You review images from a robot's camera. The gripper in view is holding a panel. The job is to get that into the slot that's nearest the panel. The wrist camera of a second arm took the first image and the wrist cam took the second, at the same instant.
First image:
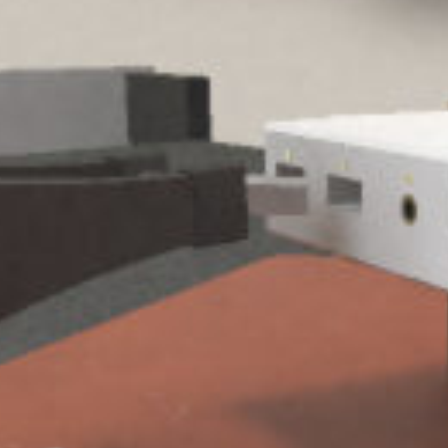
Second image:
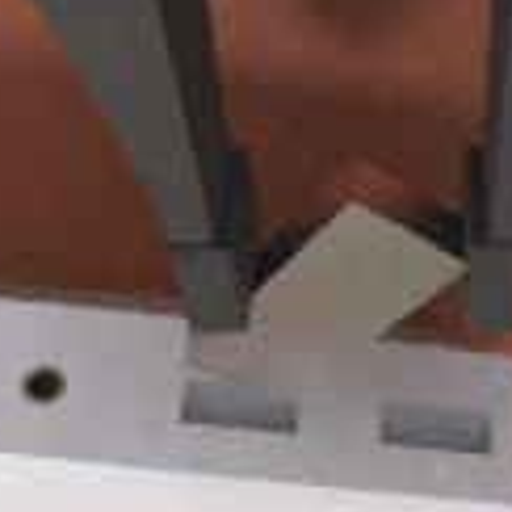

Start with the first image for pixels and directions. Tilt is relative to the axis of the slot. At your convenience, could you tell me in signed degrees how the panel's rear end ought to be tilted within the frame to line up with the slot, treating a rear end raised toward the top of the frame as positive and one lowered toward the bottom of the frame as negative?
-6°
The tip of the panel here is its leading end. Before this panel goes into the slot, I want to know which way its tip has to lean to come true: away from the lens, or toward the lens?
Away from the lens
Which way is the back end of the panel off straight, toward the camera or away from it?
Away from the camera, by 25°.
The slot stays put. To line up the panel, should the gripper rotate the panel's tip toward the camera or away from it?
Rotate the tip 25° away from the camera.
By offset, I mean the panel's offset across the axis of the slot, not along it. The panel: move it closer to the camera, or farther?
Farther
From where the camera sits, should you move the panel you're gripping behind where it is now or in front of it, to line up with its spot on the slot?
Behind
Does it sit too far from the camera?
No.
